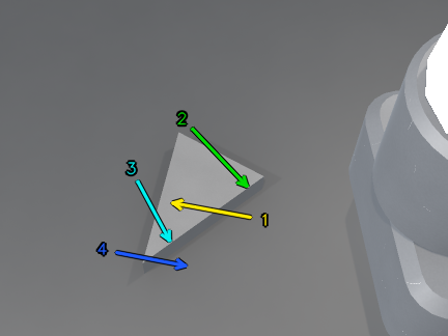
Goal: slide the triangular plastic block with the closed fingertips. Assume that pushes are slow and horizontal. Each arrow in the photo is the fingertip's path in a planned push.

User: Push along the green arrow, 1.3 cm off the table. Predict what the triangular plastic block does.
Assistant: It slides, and turns clockwise by about 15° (seen from above).
